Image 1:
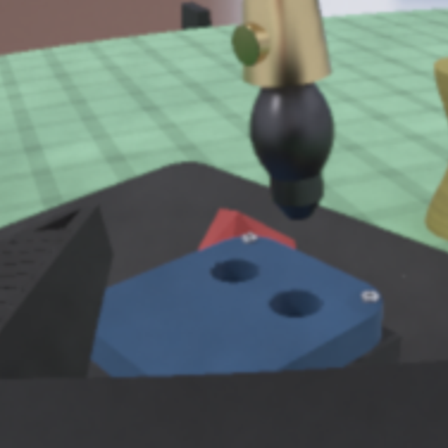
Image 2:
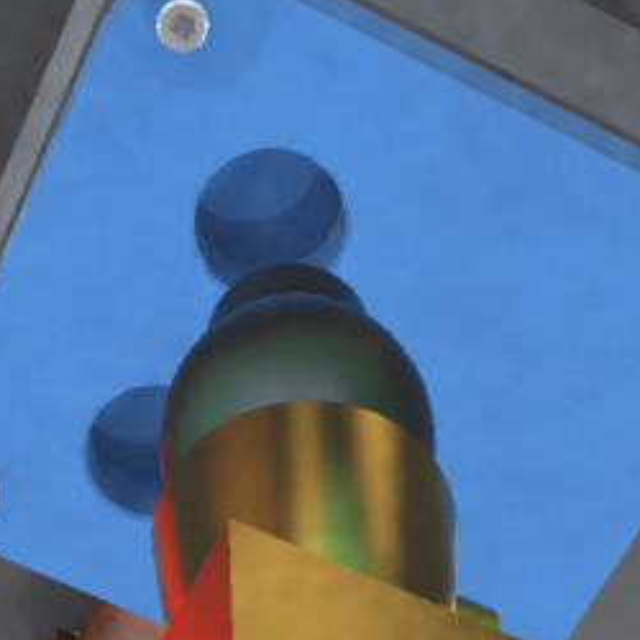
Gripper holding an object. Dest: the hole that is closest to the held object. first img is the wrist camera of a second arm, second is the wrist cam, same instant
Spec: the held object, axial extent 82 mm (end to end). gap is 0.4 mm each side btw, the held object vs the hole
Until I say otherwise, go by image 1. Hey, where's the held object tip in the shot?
(299, 215)
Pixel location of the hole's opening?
(296, 302)
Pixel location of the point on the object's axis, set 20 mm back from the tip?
(292, 133)
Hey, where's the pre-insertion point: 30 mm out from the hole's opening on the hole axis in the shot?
(294, 190)
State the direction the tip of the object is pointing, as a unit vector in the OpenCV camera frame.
[0.07, 0.90, 0.44]
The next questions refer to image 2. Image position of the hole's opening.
(270, 226)
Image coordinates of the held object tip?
(286, 313)
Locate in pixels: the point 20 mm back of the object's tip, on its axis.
(296, 438)
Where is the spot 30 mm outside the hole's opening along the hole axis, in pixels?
(277, 358)
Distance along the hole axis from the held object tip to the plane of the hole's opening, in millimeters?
24.4 mm
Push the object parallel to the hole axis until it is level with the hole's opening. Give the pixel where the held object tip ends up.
(279, 210)
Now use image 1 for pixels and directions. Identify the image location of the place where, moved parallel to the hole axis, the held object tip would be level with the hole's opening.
(300, 305)
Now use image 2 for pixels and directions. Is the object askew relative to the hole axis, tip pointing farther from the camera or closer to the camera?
closer
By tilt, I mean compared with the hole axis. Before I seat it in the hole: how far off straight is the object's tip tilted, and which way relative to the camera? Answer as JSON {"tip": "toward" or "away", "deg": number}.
{"tip": "toward", "deg": 4.3}
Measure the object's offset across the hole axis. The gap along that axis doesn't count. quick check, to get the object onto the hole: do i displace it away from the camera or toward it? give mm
away from the camera, 1.3 mm
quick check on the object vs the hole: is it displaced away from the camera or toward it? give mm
toward the camera, 1.3 mm
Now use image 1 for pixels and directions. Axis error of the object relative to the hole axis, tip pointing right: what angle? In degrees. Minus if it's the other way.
4.2
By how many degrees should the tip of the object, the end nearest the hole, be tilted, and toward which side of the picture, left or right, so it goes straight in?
4.2° to the left
